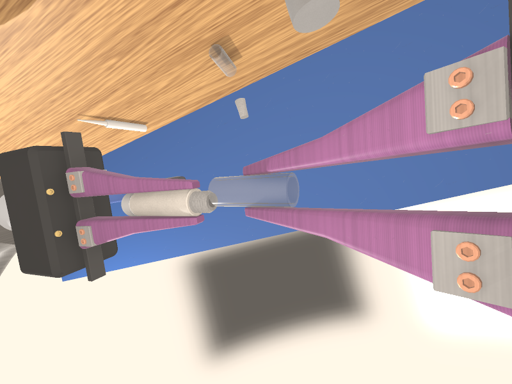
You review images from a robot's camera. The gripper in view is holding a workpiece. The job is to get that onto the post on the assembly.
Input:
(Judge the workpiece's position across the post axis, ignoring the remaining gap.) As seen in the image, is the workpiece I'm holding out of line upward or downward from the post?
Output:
upward

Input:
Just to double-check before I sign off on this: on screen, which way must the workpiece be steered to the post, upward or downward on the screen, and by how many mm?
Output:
Downward, 6.4 mm

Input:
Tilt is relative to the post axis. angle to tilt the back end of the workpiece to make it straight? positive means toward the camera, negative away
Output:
-1.8°

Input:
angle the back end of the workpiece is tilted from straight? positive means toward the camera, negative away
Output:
+1.8°

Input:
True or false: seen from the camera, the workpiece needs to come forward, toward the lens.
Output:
True

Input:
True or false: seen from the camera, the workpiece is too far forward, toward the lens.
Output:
False
